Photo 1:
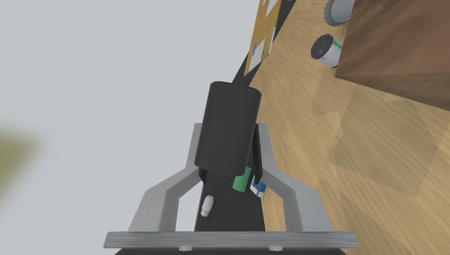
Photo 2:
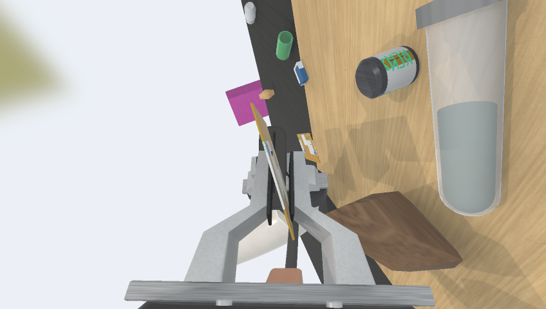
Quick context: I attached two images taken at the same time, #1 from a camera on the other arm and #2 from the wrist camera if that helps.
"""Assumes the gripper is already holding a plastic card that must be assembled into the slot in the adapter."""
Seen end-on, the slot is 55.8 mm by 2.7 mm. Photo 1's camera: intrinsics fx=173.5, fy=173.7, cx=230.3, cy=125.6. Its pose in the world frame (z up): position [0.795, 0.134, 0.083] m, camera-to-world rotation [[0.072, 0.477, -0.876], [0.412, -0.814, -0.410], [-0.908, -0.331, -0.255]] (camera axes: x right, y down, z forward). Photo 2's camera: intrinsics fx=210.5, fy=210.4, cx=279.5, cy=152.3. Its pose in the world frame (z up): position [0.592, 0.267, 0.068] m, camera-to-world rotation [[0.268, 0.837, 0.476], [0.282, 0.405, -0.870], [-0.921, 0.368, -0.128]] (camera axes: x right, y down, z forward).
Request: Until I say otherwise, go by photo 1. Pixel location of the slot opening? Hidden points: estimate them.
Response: [242, 99]

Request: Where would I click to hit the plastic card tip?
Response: [253, 67]

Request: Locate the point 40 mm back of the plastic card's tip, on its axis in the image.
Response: [266, 10]

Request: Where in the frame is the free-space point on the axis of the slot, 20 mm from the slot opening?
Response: [249, 69]

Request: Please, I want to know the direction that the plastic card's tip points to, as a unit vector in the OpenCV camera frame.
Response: [-0.21, 0.98, 0.02]

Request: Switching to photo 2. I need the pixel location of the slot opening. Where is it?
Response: [273, 162]

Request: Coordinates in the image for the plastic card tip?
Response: [275, 156]

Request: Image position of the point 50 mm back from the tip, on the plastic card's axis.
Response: [274, 163]

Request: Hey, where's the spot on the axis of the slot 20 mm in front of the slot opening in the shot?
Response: [273, 164]

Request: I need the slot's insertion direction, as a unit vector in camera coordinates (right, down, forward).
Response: [-0.01, -0.05, 1.00]

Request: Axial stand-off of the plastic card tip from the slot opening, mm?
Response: 24 mm

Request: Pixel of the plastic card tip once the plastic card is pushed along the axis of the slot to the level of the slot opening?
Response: [276, 154]

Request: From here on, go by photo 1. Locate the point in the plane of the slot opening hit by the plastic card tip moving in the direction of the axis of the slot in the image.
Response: [246, 101]

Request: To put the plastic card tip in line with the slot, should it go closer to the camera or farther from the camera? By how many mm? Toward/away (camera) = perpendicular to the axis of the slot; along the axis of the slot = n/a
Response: closer, 7 mm

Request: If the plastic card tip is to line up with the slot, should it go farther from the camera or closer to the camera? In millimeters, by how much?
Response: closer, 7 mm

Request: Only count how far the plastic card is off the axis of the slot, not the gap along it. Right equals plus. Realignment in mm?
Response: -3 mm

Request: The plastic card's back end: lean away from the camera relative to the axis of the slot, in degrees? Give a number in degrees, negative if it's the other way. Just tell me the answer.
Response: 0

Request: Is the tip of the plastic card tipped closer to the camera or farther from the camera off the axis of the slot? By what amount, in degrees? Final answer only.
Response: 0 deg

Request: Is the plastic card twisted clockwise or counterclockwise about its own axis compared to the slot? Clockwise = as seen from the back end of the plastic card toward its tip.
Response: counterclockwise

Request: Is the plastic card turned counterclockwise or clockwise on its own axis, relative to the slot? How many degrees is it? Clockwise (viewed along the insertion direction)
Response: counterclockwise, 18 deg

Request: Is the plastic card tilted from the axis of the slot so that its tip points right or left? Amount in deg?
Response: 0 deg

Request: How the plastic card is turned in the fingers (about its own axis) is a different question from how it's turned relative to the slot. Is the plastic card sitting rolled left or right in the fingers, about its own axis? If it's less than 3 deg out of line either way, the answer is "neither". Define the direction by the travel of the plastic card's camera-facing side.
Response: right
